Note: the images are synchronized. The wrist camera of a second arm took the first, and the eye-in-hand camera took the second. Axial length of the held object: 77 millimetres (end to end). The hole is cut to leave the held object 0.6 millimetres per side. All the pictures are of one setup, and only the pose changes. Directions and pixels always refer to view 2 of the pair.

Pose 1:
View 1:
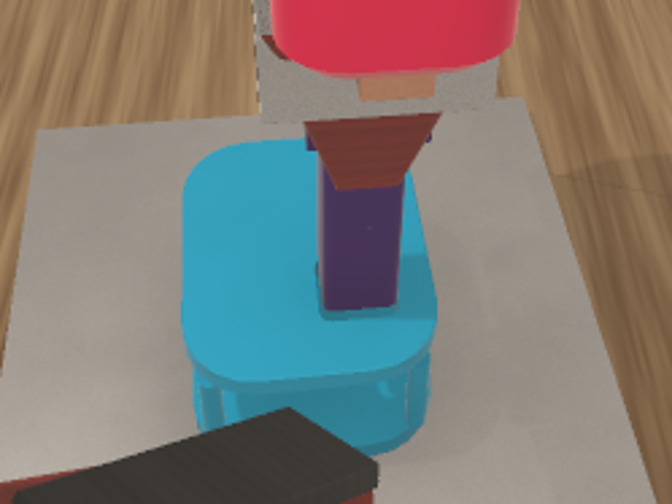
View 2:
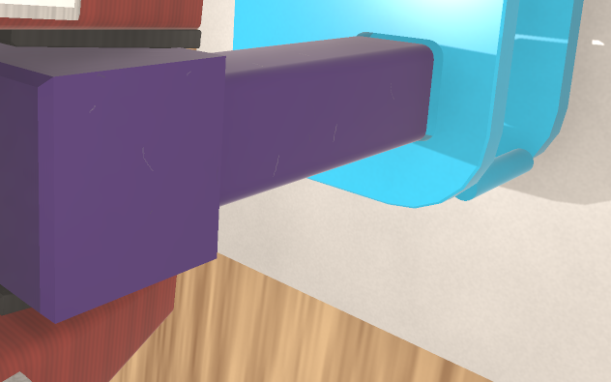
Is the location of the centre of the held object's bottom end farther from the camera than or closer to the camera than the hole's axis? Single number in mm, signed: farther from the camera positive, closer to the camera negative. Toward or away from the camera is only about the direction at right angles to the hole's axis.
-0.2
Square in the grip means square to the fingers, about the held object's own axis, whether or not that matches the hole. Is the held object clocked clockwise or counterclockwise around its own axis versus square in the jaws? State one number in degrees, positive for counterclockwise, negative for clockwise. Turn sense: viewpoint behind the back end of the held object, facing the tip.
0
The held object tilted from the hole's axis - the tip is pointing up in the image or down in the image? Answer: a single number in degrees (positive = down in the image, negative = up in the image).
0
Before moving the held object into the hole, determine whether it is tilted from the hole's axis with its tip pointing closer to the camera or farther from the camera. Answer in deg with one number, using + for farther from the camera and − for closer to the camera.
0
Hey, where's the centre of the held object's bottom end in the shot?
[385, 87]
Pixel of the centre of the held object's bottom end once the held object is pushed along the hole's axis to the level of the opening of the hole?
[393, 85]
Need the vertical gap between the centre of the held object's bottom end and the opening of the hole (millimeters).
2.7 mm

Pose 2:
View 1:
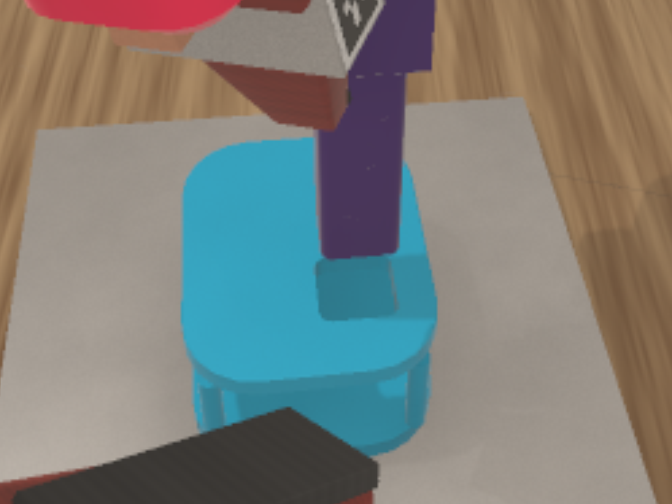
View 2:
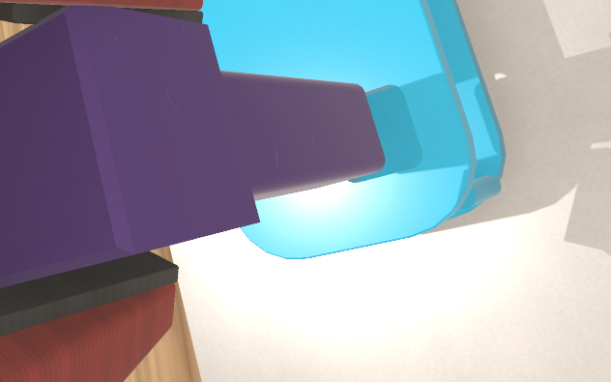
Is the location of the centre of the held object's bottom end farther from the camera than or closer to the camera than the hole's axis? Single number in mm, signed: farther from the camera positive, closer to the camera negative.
0.0
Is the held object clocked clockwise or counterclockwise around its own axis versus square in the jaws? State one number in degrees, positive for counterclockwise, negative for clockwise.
28
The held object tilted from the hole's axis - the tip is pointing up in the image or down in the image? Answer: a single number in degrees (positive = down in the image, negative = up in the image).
0
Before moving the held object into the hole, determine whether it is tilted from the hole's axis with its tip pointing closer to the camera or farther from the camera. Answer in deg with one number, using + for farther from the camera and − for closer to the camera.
0
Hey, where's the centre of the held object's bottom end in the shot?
[332, 136]
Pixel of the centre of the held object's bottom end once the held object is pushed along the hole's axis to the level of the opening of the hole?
[372, 134]
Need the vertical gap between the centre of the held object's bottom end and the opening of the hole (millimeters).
20.9 mm

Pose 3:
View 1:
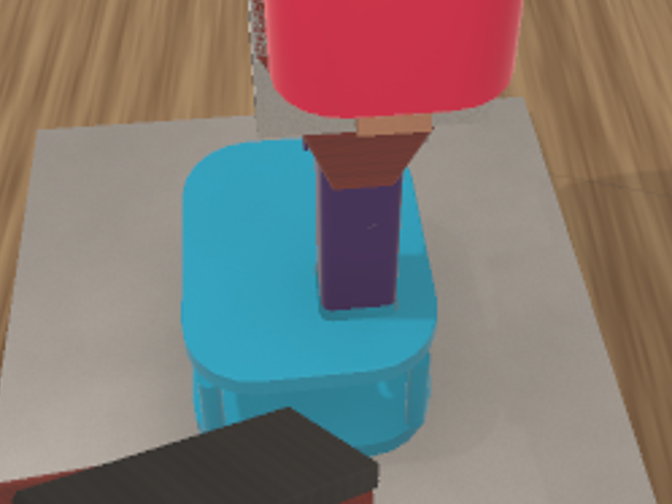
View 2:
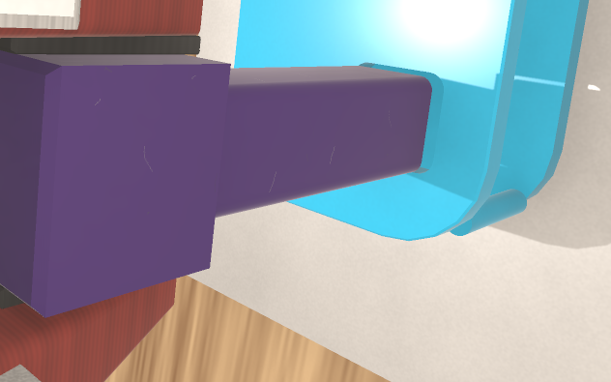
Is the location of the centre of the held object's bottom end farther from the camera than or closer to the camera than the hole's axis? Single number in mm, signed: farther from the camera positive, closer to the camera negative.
0.0
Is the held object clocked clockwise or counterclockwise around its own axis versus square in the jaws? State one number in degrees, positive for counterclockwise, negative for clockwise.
0
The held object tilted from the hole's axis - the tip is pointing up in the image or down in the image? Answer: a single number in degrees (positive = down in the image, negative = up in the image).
0
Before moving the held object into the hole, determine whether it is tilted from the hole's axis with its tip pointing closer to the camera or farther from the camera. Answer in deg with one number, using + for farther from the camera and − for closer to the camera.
0
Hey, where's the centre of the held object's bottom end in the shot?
[382, 117]
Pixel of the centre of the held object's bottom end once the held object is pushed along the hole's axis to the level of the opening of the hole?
[391, 116]
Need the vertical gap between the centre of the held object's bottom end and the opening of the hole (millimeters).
3.1 mm

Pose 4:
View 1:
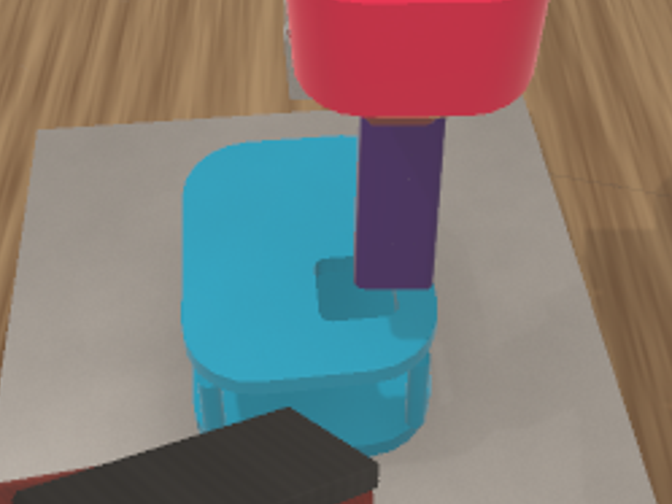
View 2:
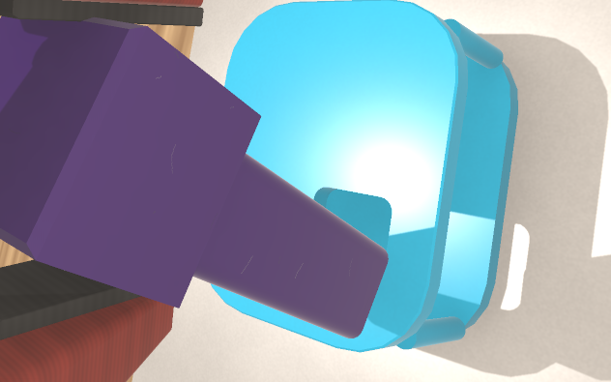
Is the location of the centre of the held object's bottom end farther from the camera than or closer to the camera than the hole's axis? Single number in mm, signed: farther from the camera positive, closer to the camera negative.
-5.6
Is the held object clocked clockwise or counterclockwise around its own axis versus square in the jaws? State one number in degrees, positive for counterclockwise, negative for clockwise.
-1
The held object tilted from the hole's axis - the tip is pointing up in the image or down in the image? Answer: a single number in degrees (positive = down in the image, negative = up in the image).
13
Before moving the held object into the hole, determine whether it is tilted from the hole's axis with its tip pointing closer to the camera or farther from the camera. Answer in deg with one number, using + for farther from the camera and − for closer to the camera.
6
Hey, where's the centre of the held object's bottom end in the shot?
[333, 278]
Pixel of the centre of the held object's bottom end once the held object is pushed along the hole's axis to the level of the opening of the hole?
[373, 277]
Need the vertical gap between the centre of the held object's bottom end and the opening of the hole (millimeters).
15.3 mm

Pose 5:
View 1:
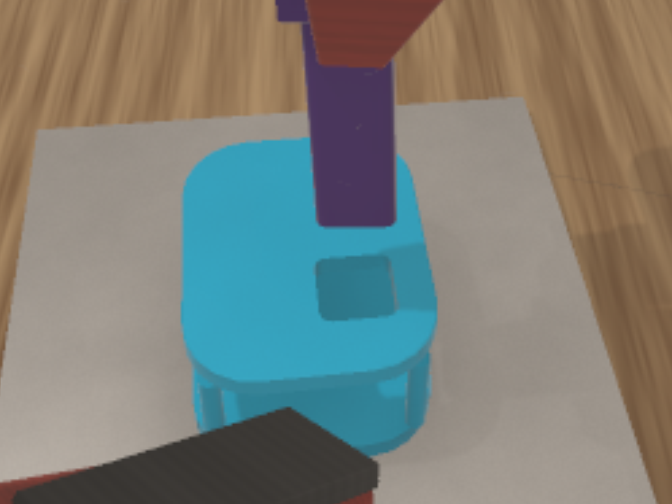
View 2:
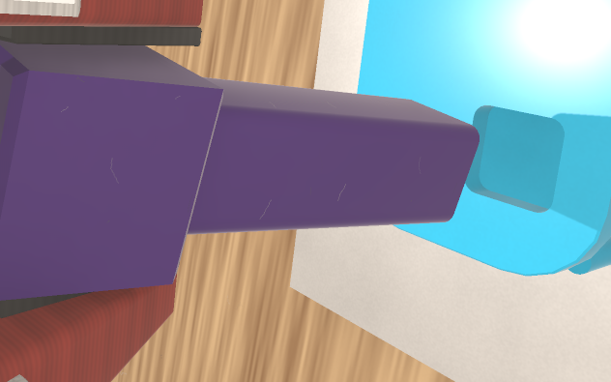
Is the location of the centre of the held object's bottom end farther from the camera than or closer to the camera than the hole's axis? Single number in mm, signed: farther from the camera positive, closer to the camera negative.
-0.8
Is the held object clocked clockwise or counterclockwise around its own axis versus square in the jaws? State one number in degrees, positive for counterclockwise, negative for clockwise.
-8
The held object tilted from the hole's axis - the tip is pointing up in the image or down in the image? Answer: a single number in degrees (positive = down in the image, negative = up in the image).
5
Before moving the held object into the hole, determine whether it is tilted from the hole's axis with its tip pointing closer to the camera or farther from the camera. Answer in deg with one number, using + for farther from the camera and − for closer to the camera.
0
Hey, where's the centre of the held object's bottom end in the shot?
[424, 158]
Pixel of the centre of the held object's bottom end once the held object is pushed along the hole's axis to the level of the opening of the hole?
[513, 149]
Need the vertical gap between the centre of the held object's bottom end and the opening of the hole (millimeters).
27.9 mm

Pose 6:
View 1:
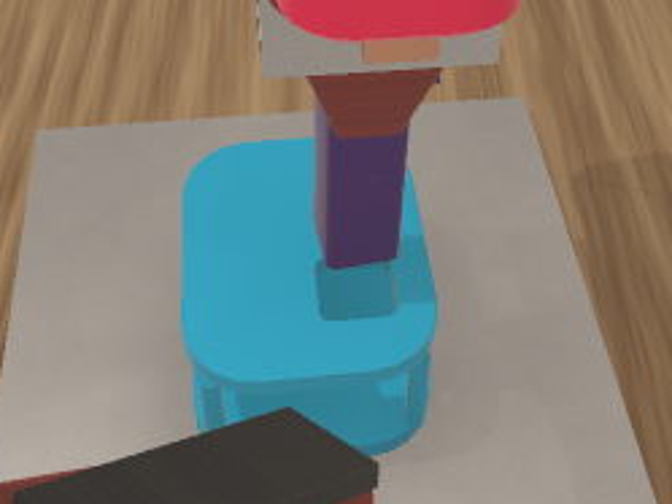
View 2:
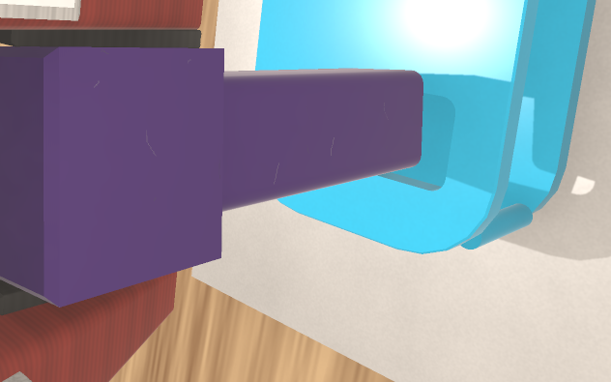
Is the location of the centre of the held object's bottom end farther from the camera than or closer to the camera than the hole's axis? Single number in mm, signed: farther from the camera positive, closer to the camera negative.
-1.9
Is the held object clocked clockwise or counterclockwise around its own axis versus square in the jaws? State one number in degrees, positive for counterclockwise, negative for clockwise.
7
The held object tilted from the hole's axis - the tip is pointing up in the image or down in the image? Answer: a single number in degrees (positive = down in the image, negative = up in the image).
0
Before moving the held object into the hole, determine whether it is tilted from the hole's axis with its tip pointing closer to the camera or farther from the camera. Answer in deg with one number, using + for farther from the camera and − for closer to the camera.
1
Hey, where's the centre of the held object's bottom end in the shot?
[377, 116]
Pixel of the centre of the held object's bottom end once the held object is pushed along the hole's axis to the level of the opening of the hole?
[411, 112]
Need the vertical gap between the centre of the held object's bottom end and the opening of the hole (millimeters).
12.0 mm
